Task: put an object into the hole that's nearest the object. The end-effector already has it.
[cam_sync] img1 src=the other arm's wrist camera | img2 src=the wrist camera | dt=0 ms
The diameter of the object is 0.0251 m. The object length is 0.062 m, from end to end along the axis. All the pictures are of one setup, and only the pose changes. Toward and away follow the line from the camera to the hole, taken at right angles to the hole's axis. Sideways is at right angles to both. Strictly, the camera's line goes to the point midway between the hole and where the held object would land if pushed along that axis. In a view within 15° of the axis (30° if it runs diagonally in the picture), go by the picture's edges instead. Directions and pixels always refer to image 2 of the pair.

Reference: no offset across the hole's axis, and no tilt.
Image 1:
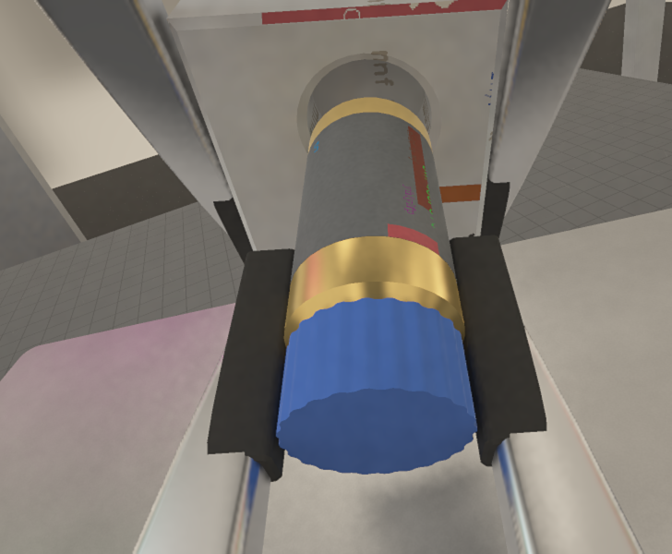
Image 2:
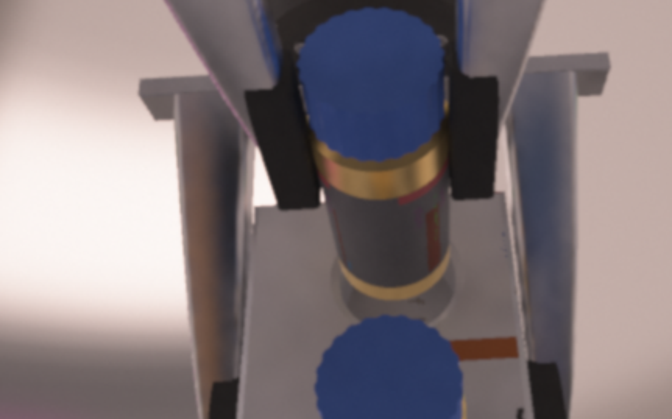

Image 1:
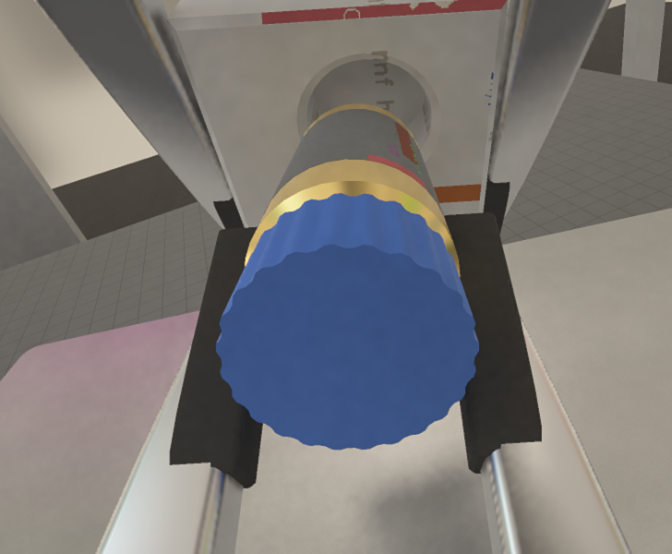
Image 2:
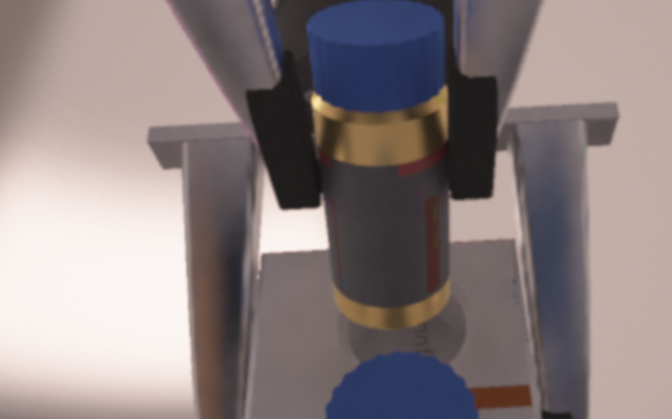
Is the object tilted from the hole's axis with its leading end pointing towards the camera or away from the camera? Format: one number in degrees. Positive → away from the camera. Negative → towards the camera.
-18
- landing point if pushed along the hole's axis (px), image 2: (396, 327)
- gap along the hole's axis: 12.6 mm

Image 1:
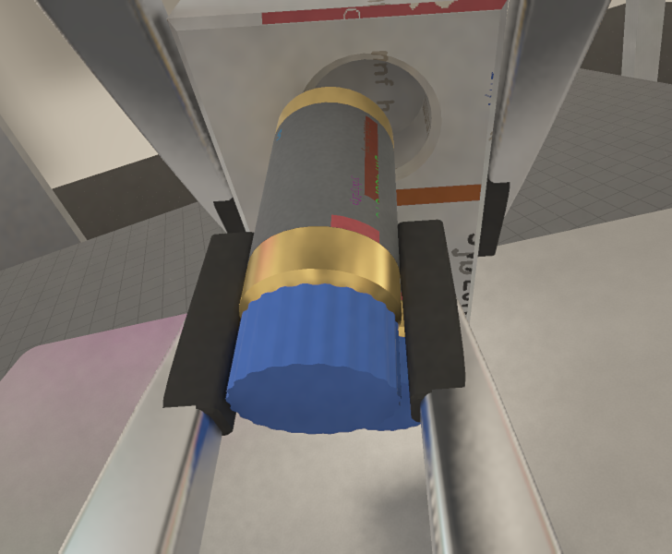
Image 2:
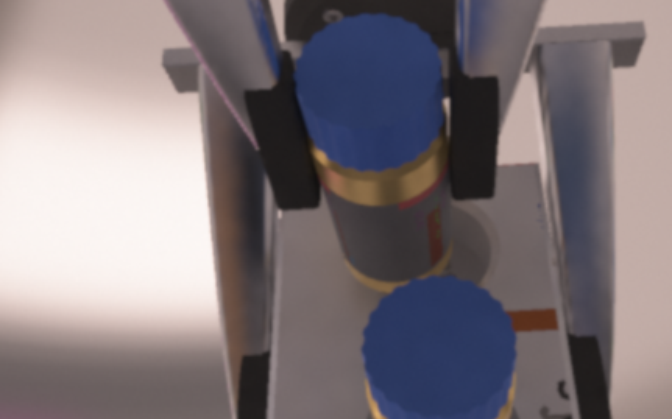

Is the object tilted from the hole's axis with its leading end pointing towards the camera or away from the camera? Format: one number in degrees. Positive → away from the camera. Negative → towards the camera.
4
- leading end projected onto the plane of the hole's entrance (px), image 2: (398, 250)
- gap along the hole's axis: 1.8 mm

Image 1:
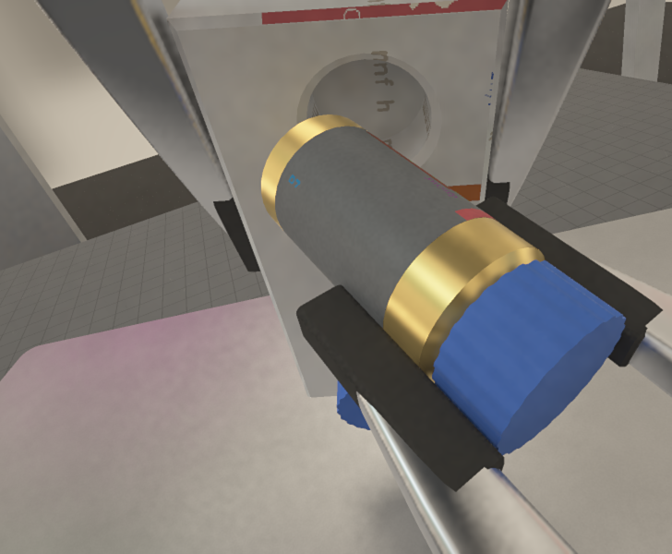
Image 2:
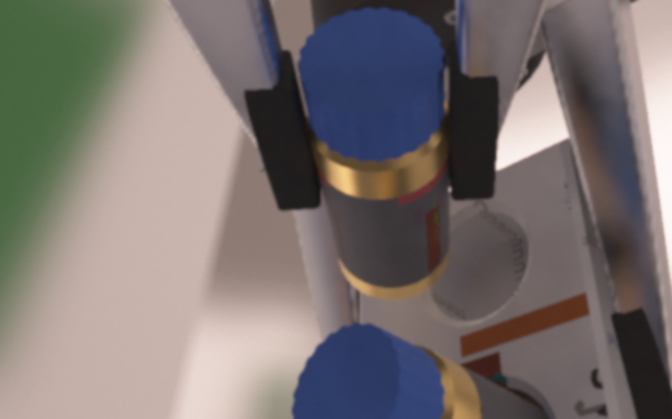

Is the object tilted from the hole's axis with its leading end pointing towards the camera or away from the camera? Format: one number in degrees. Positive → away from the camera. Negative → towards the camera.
25
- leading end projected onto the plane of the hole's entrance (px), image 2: (433, 279)
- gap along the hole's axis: 15.1 mm

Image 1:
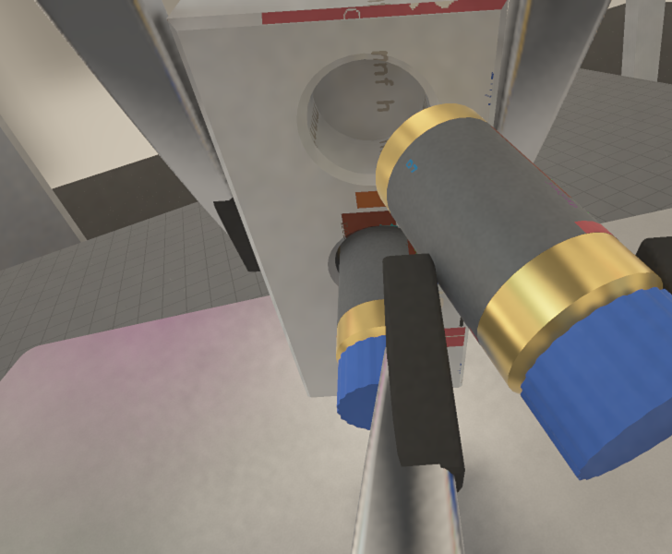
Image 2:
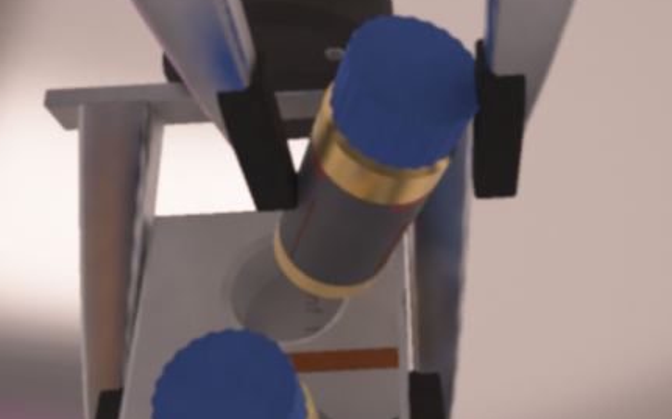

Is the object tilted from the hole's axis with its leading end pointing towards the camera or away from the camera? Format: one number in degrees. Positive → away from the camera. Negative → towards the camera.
8
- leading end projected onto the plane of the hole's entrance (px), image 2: (335, 282)
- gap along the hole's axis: 14.1 mm
